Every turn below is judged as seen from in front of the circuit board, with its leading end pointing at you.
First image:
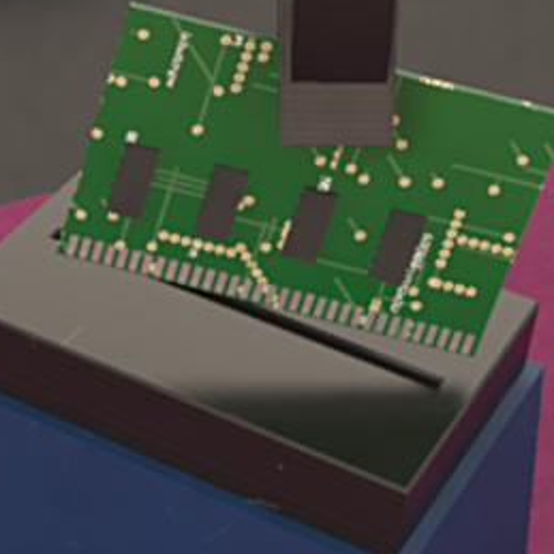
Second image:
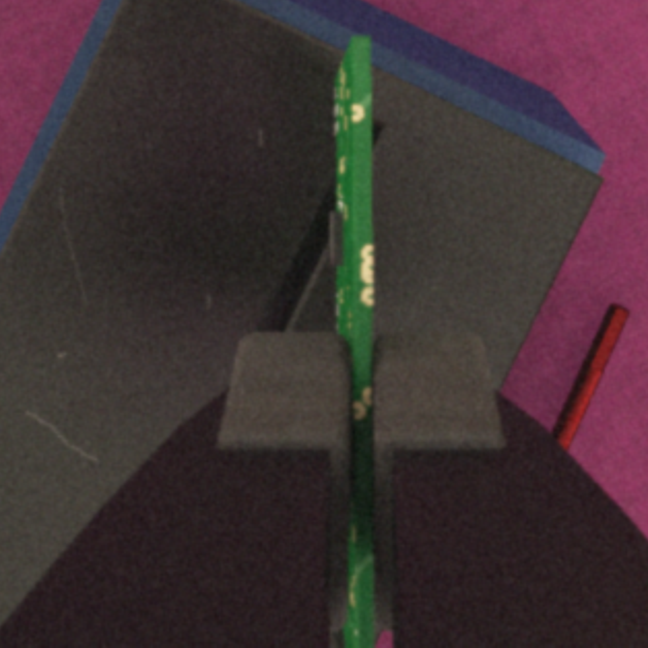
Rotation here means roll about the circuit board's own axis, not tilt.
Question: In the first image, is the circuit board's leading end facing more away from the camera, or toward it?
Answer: Away
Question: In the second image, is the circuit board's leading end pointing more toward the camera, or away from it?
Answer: Away
